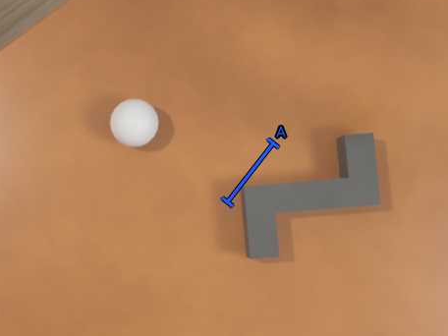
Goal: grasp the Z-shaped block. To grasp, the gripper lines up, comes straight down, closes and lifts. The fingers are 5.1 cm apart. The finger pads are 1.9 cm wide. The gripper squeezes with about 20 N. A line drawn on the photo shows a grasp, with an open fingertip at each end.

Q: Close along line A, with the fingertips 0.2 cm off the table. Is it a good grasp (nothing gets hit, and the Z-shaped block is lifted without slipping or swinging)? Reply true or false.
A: false
